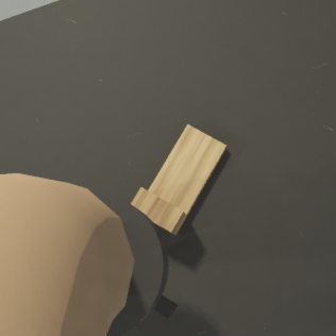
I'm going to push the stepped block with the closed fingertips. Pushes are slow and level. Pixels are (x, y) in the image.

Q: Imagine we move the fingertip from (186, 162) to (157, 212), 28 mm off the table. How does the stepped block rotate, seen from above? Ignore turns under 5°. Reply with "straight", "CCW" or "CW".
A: straight
